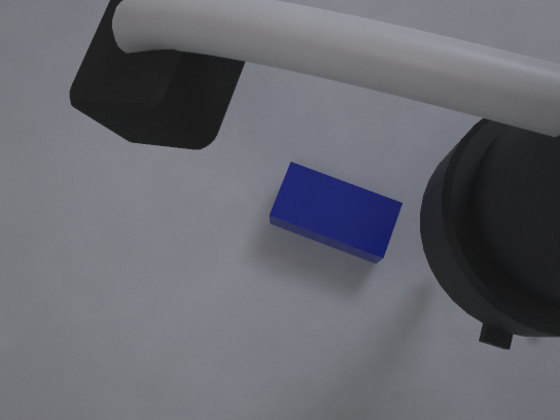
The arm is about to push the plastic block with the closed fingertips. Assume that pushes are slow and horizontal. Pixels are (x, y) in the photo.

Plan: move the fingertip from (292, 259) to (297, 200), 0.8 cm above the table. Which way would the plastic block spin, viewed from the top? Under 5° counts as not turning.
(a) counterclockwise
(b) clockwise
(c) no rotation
b
